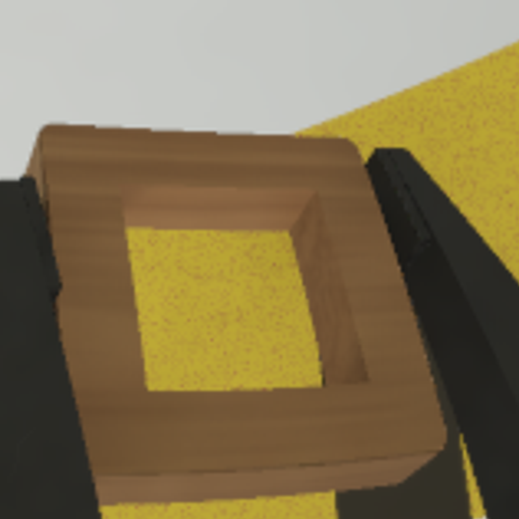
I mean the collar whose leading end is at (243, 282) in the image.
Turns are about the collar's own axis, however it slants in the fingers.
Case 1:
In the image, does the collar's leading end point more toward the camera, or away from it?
Toward
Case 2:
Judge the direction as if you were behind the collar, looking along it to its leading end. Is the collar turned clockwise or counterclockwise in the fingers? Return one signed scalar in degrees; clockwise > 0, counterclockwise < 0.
-8
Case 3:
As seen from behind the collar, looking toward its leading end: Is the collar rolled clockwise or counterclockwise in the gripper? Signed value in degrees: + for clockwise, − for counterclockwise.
-8
